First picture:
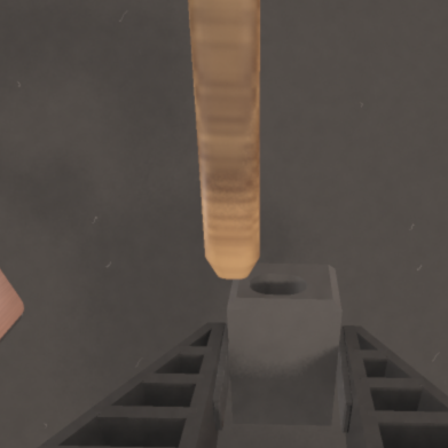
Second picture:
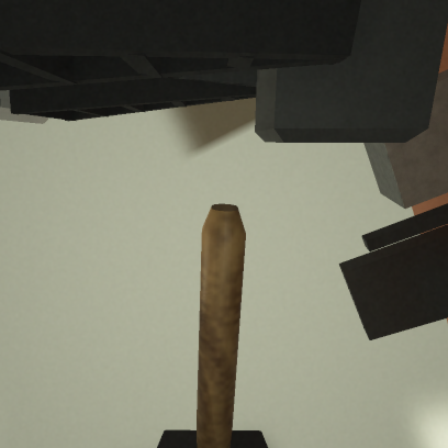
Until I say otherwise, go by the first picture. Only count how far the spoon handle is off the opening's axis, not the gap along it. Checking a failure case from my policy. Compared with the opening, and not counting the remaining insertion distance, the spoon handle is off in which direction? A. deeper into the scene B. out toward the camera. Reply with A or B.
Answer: B
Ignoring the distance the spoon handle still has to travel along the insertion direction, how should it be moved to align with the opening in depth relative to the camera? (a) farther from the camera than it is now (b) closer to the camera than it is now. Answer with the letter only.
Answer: a
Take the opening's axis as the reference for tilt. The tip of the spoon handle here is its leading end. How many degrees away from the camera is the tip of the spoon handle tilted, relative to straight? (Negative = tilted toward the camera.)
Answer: 2.0°
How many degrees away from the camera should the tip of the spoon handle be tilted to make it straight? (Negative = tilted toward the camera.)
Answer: -2.0°
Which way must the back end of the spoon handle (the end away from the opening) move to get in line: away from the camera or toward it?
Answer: Away from the camera
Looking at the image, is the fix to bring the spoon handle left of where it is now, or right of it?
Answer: The fix is to bring it right.
